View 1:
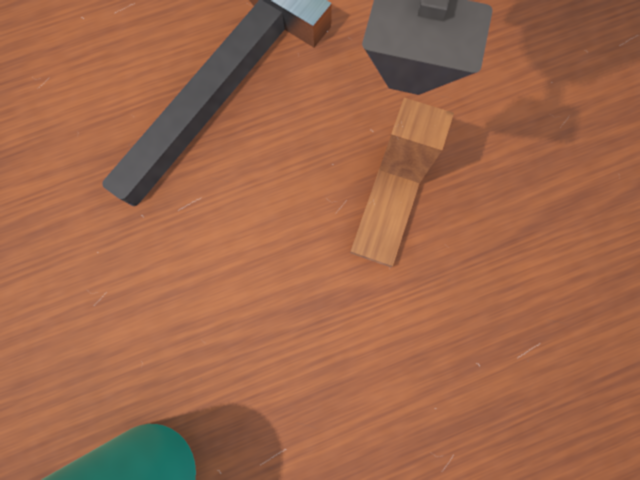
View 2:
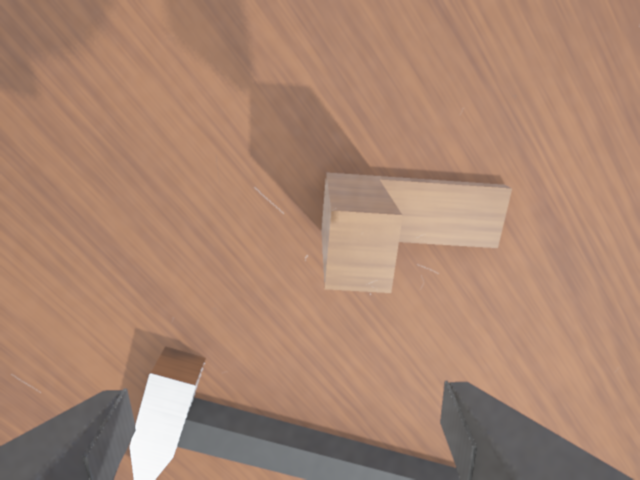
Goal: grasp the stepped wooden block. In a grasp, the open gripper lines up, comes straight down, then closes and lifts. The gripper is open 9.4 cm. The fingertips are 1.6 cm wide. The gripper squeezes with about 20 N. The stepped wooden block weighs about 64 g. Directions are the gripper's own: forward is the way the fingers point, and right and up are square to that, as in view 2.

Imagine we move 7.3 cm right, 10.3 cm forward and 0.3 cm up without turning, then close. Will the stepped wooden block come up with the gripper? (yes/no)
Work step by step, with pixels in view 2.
Open fingertips: [347, 258] and [524, 254]
Their height above the table: 3.7 cm
Way in: a finger hits the stepped wooden block at [353, 290].
Answer: no

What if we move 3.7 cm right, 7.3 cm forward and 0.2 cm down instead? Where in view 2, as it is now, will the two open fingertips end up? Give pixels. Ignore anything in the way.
[276, 295] and [477, 291]

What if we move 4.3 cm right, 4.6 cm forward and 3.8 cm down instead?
[288, 398] and [502, 392]

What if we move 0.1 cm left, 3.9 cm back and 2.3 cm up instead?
[28, 462] and [501, 450]
